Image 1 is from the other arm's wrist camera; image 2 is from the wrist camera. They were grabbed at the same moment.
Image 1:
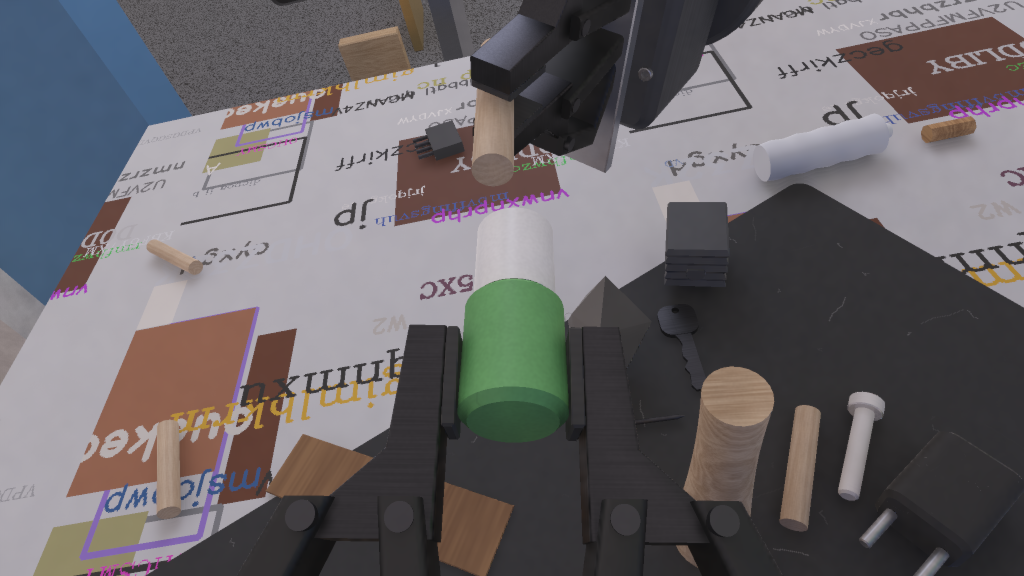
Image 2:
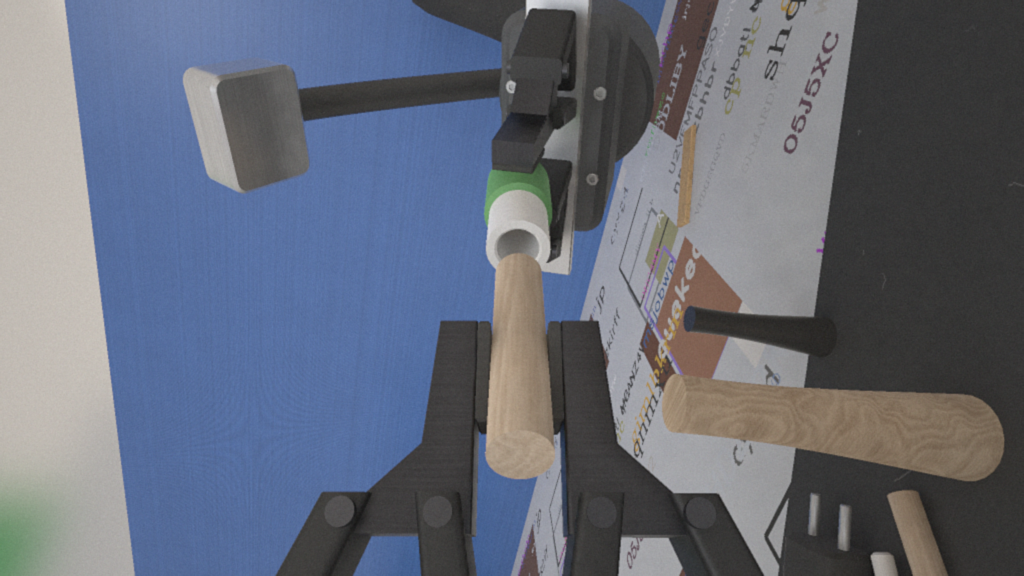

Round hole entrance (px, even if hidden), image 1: [515, 234]
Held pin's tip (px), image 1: [492, 170]
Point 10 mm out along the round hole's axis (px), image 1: [515, 203]
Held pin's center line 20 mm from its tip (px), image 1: [494, 120]
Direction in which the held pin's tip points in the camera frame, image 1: [0.00, 0.78, -0.63]
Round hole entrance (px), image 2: [518, 249]
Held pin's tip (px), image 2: [518, 273]
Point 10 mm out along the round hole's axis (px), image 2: [518, 268]
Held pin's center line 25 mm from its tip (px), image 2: [519, 340]
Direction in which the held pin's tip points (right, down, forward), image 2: [0.00, -0.53, 0.85]
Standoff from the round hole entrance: 2.2 cm
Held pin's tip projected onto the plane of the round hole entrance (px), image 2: [518, 229]
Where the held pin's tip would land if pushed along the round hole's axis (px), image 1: [489, 234]

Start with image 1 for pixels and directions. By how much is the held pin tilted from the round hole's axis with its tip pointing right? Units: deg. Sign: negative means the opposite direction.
1
